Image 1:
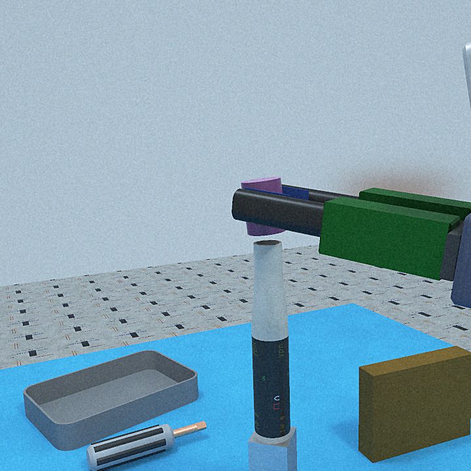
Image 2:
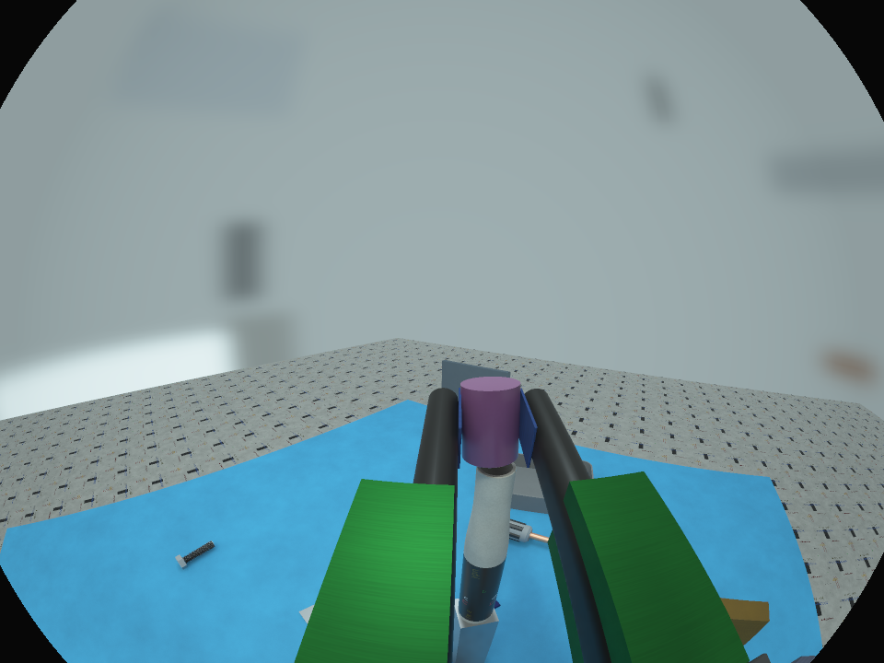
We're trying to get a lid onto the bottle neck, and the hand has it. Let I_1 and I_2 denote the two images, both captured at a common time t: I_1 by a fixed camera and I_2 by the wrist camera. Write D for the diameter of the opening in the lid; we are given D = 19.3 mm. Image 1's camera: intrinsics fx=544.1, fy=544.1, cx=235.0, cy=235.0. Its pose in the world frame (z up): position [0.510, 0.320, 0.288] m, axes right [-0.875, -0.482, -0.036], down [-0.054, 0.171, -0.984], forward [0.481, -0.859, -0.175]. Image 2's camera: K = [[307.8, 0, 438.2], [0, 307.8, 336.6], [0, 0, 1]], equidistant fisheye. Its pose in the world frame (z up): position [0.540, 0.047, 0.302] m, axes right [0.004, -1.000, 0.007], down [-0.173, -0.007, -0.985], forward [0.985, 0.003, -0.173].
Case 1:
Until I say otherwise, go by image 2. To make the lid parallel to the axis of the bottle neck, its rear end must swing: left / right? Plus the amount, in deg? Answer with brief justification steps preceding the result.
Lower end at (490, 454)
30 mm back along its center line: (490, 387)
If it were straight, that would be at (495, 389)
The difference has a component of 4.8 px left
At about 2.51 px/mm, that's 4.8 / 2.51 = 1.9 mm
Its rear end leans asin(1.9 / 30) = 4° that way, so its lower end points right
Answer: right, 4°

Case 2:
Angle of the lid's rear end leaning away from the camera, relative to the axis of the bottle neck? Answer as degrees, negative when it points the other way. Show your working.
If it were straight, the lid would be seen about 58° from end-on
It's seen about 63° from end-on
Its rear end leans 63 - 58 = 5° away from the camera, so its lower end points towards the camera
Answer: +5

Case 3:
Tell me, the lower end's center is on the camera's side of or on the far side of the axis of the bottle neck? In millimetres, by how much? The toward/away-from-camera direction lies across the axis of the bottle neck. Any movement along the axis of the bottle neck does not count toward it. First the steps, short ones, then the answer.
Image 2: lower end at (490, 454), bottle neck at (496, 466)
Image 1: lower end at (267, 231), bottle neck at (267, 242)
Let g be the gap along the axis, d the offset away from image 2's camera, and s the offset to the right in image 2
s ≈ -3.2 mm
In image 2 it looks 4.8 mm out along the axis: 0.83 g + 0.55 d + 0.01 s = 4.8
In image 1 it looks -0.1 mm across the axis (right is positive): -0.79 d + 0.61 s = -0.1
Solving: g = 7.4 mm, d = -2.3 mm
Answer: camera's side, 2.3 mm

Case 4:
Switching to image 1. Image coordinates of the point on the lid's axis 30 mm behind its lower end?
(261, 182)

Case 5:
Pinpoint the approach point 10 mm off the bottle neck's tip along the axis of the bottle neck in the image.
(267, 226)

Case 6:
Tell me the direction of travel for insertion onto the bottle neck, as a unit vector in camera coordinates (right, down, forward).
[0.04, 0.98, 0.18]

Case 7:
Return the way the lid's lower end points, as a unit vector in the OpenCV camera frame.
[0.13, 0.98, 0.17]

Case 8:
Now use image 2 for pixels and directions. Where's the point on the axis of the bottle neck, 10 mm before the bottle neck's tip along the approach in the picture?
(498, 447)

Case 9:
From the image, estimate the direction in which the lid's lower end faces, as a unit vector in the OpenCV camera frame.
[0.04, 1.00, 0.09]

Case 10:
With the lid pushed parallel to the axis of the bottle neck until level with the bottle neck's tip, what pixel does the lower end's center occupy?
(488, 468)

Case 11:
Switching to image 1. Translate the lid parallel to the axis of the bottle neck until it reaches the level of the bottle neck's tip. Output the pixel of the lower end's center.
(267, 243)

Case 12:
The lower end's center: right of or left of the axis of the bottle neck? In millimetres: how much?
left, 0.1 mm
